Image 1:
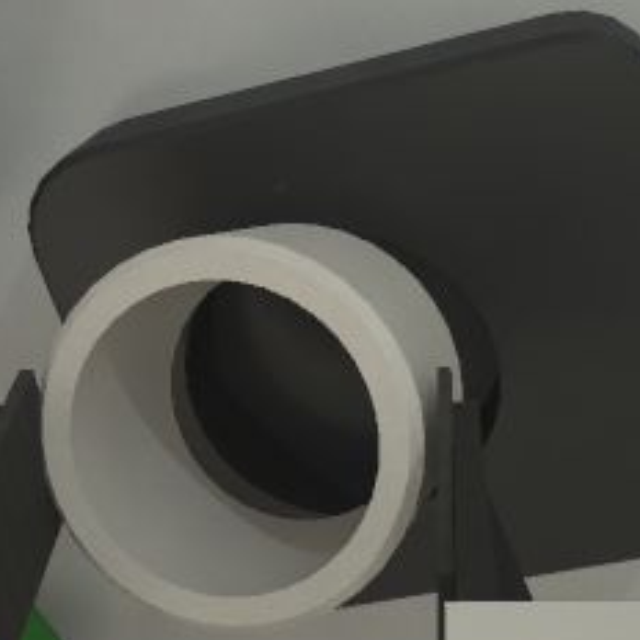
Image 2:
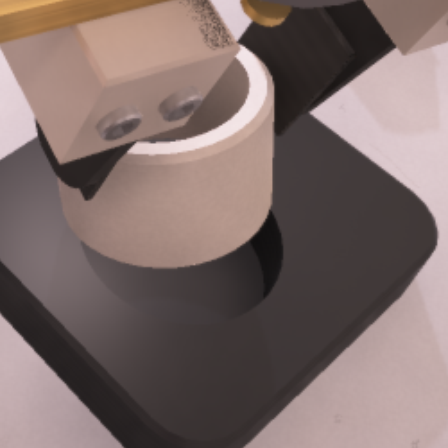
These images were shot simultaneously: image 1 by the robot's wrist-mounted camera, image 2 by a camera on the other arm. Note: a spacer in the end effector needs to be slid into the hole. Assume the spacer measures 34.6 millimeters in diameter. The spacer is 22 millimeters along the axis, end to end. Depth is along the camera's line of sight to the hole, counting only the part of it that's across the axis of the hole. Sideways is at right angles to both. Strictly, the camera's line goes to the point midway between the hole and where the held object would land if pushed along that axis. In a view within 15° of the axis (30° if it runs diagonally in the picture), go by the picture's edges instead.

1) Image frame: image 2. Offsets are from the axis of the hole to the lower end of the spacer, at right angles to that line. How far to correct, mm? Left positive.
-5 mm

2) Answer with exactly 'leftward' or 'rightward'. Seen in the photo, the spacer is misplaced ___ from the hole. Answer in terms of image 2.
leftward

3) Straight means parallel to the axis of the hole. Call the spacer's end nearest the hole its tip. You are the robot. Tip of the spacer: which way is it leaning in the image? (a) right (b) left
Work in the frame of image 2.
a

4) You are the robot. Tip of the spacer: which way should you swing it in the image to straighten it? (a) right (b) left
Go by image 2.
b

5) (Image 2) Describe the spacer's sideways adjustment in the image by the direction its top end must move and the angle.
Right, 16°

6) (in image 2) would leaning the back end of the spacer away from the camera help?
no

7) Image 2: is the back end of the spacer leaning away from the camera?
yes
